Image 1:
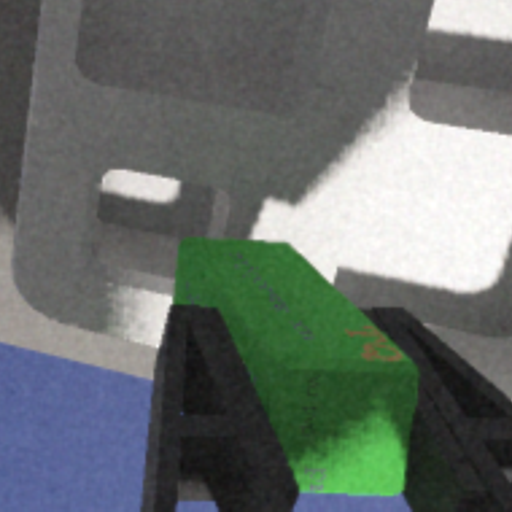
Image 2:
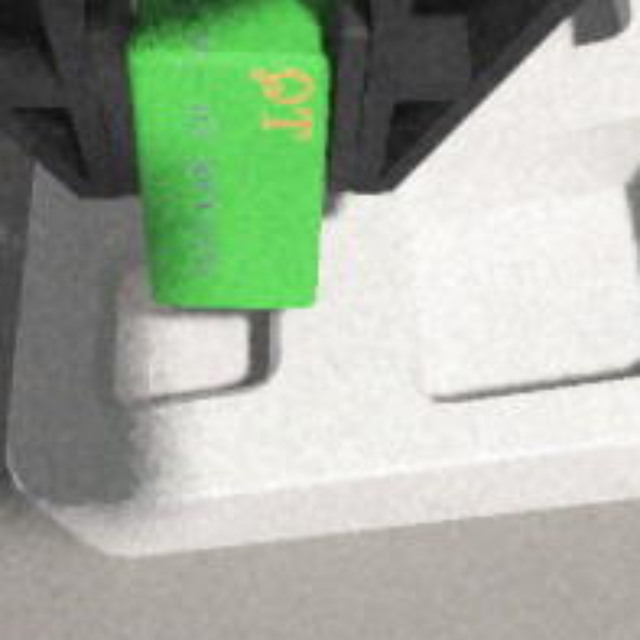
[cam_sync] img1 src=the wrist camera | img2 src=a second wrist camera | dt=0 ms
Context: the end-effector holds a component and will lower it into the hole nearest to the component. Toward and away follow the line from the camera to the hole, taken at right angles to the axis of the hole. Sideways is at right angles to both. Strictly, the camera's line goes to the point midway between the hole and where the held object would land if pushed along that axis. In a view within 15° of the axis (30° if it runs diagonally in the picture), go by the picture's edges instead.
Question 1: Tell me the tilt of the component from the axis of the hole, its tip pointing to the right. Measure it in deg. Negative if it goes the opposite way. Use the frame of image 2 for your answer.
-21
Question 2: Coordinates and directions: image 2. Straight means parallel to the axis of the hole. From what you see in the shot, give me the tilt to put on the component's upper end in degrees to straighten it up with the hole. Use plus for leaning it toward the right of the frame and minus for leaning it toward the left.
-21°
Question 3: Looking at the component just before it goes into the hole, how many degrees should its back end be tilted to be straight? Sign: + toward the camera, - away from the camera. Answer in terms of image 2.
+5°
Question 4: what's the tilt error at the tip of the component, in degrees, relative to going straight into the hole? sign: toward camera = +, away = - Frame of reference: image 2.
+5°
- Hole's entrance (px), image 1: x=159, y=235
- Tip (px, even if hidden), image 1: x=228, y=290
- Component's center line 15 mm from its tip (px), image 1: x=283, y=357
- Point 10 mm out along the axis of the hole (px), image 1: x=162, y=281
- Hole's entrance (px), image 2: x=186, y=315
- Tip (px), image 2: x=237, y=258
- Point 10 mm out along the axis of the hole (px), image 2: x=153, y=266
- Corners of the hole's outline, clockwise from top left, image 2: x=114, y=261, x=264, y=234, x=265, y=375, x=105, y=400
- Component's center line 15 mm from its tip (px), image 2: x=234, y=136
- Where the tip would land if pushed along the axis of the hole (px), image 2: x=261, y=302
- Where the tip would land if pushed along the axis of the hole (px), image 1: x=221, y=247
